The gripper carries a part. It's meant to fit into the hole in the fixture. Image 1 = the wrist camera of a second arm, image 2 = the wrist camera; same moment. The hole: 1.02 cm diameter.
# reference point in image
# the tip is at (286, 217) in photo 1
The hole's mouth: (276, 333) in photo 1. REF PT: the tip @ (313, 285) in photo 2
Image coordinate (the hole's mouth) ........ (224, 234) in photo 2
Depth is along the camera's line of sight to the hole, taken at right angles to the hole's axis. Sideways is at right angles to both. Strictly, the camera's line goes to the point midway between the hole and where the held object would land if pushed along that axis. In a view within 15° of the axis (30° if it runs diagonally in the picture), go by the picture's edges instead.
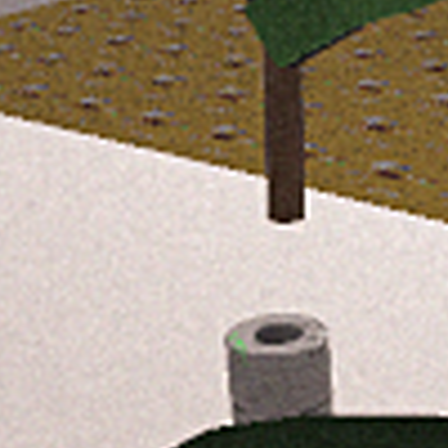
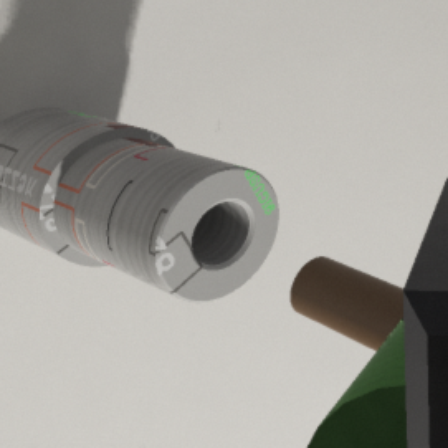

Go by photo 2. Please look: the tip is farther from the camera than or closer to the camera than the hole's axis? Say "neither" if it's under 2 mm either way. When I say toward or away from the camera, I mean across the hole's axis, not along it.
closer
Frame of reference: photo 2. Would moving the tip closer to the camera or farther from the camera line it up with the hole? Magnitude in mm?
2.9 mm farther
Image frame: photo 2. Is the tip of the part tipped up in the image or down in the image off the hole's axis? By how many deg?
2° up
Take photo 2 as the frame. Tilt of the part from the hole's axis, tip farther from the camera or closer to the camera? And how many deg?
0°
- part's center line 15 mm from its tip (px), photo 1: (284, 144)
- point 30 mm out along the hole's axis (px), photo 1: (267, 194)
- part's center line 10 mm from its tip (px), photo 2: (365, 308)
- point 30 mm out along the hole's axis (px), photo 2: (358, 282)
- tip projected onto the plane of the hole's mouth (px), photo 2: (202, 242)
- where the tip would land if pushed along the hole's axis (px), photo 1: (293, 334)
